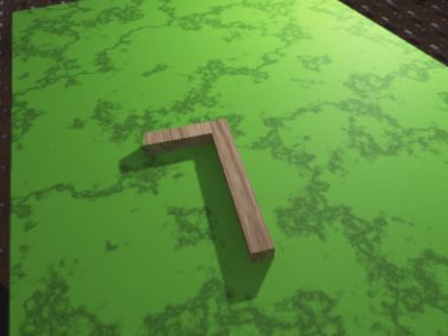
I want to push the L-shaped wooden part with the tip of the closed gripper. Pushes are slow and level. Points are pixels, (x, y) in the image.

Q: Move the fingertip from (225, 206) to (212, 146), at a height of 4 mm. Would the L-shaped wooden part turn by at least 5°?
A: No
